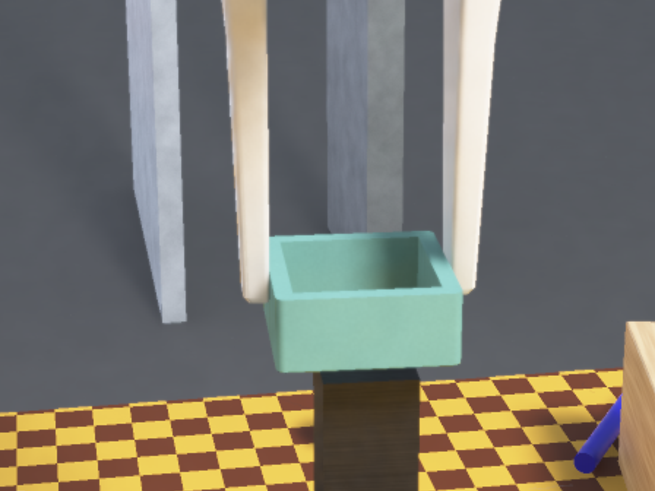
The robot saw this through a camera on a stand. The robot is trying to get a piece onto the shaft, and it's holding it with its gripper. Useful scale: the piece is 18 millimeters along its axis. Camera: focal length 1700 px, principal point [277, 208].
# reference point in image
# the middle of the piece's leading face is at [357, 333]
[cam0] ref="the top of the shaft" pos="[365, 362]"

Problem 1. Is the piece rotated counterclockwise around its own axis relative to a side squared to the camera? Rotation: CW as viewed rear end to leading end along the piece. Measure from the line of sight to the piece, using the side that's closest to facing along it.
yes

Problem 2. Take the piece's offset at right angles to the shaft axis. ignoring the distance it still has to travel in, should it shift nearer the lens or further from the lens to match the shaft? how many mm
further from the lens, 4.1 mm

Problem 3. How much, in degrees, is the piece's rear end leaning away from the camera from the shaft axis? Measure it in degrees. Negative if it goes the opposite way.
0
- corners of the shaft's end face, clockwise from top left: [312, 345], [405, 341], [420, 379], [323, 384]
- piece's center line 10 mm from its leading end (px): [358, 295]
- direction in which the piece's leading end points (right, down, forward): [0.01, 0.95, 0.32]
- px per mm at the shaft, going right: 4.1
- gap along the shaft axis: 9.3 mm
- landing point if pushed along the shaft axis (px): [357, 368]
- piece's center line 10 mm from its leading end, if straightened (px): [358, 295]
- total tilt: 0°
